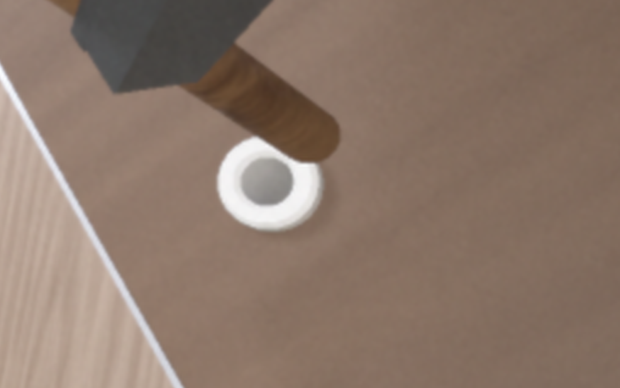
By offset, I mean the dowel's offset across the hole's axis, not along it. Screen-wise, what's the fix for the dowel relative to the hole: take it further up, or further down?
Take it further up on the screen.
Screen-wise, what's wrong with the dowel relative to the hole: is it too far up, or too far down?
It's too far down on the screen.
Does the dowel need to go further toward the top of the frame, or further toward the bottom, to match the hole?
Further toward the top
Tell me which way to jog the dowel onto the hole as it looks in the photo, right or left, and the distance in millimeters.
Left, 7.7 millimeters
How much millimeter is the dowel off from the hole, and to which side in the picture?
7.7 mm to the right
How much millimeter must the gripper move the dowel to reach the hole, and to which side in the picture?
7.7 mm to the left
